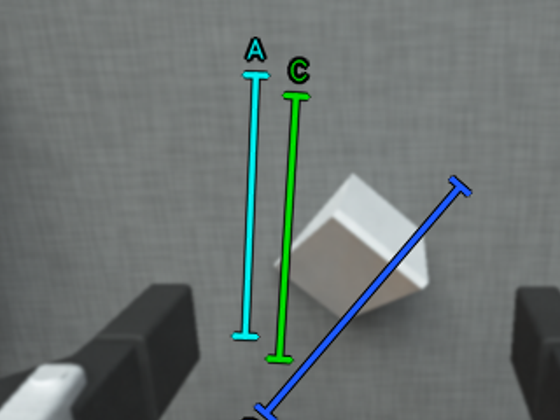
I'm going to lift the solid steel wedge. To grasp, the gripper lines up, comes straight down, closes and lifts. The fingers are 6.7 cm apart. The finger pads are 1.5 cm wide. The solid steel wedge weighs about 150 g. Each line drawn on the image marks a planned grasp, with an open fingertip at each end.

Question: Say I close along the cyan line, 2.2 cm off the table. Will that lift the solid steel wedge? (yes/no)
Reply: no
